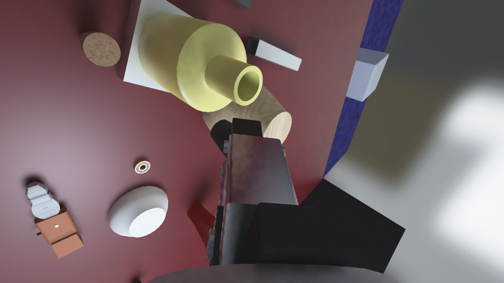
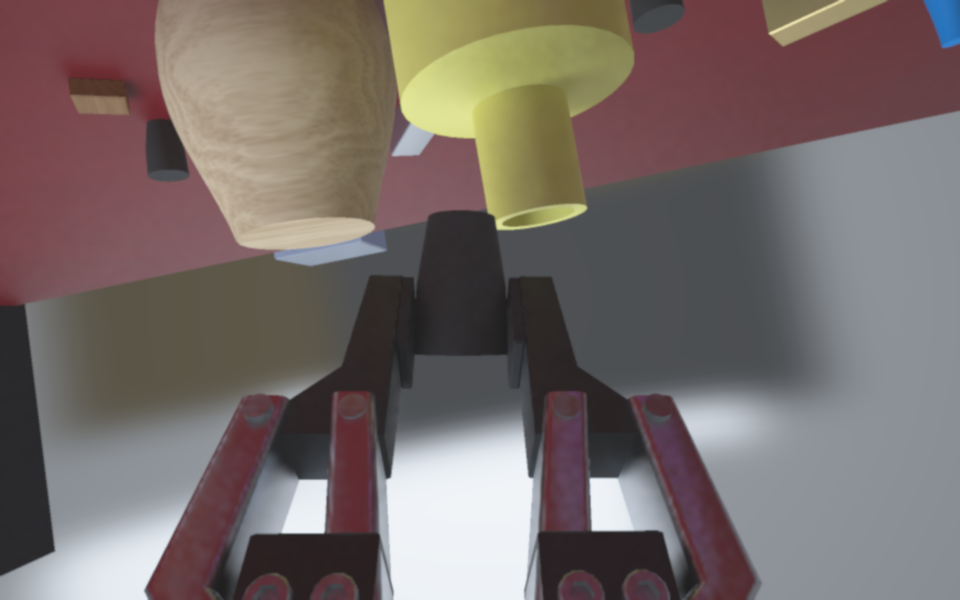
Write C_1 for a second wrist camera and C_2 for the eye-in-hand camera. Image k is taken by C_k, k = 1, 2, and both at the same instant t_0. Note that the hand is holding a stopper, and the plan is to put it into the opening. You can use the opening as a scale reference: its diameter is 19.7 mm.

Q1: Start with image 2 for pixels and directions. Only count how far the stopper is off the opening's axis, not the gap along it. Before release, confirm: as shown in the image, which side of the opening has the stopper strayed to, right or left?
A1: Left
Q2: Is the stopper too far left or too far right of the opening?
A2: left
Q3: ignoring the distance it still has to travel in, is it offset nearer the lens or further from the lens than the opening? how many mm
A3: nearer the lens, 28 mm
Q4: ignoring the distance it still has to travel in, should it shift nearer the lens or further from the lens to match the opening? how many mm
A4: further from the lens, 28 mm
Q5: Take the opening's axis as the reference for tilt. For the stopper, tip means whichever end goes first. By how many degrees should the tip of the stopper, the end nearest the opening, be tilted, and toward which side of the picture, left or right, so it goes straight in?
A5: 10° to the left
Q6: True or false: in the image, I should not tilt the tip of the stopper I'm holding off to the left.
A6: False
